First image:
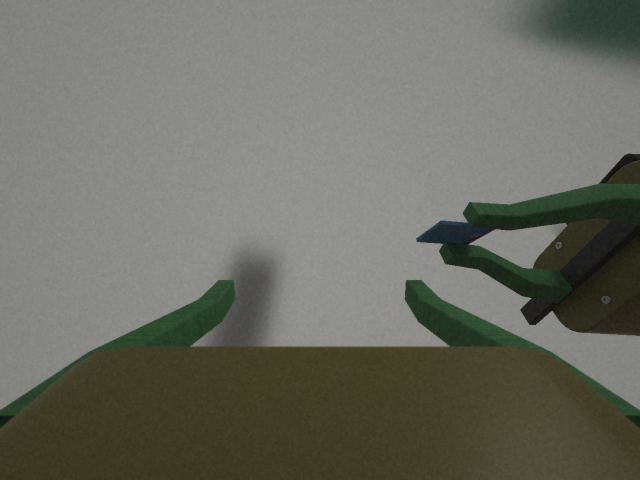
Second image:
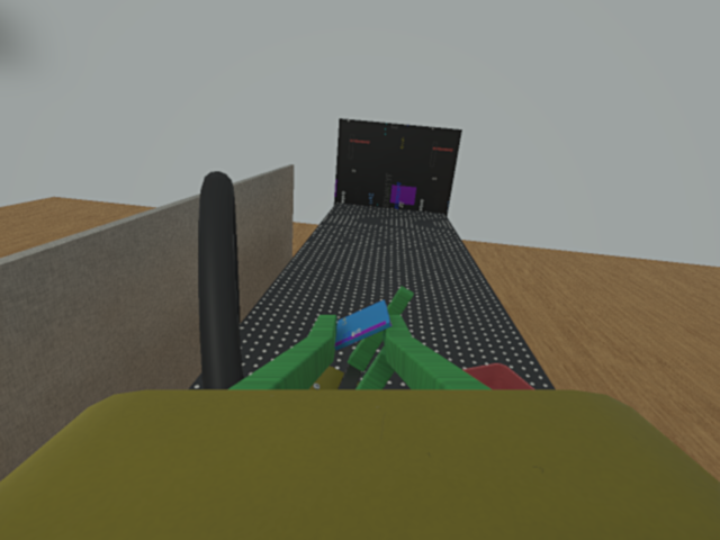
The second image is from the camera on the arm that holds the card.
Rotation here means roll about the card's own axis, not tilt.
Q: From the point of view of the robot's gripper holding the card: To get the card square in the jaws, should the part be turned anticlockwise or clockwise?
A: clockwise
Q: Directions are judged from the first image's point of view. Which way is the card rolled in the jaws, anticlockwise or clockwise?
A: clockwise
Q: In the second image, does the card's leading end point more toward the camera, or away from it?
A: away
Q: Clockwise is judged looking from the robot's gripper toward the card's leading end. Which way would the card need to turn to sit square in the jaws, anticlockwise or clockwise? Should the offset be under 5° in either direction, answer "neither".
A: clockwise
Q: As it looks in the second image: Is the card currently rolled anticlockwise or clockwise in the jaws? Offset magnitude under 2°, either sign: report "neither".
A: anticlockwise
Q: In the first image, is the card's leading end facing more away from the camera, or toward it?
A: toward
